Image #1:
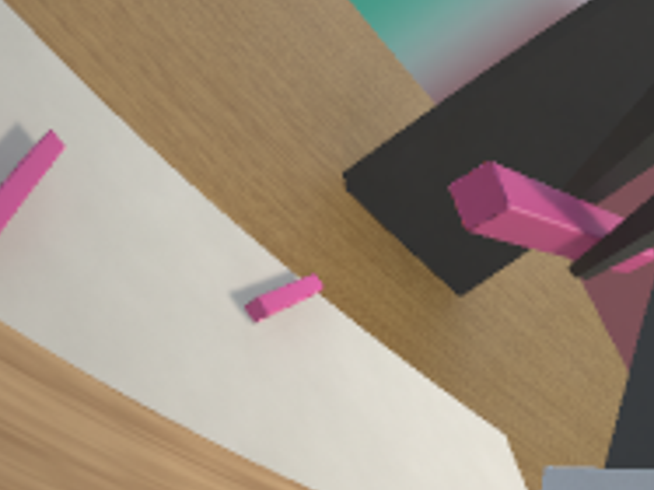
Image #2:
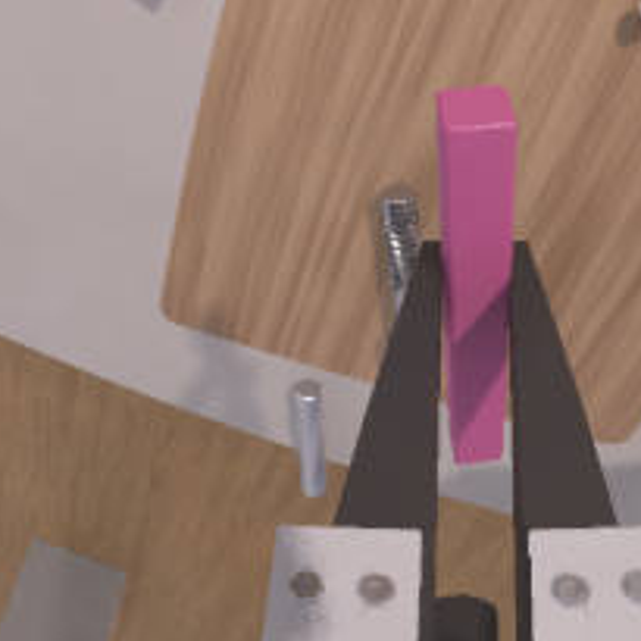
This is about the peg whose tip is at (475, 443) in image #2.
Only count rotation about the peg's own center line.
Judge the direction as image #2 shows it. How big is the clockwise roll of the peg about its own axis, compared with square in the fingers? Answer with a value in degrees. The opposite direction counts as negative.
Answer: -9
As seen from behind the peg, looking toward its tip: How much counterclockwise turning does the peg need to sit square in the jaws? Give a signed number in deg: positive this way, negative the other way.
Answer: -9
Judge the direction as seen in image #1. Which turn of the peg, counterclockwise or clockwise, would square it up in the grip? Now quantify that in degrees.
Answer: 9 degrees counterclockwise
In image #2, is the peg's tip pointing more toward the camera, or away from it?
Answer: Away
